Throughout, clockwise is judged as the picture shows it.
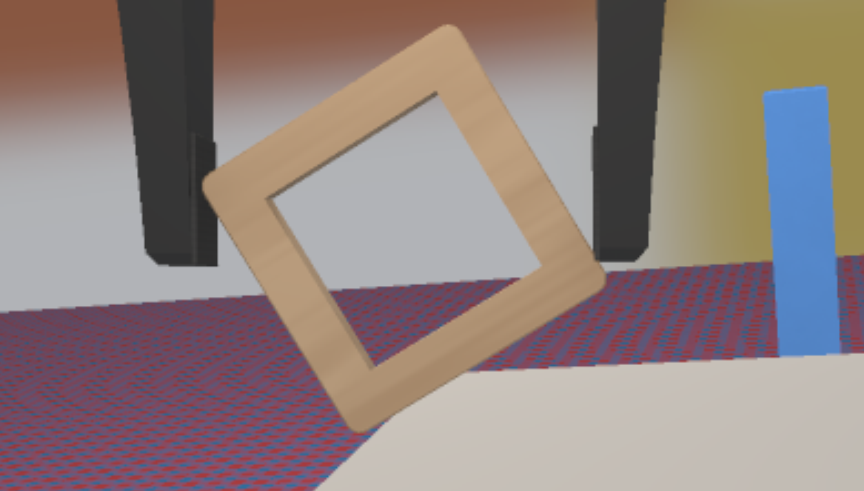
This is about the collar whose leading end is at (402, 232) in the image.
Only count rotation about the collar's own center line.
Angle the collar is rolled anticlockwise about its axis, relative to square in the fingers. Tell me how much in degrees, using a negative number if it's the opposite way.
31
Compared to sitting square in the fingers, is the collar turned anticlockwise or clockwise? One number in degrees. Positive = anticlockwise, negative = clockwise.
31
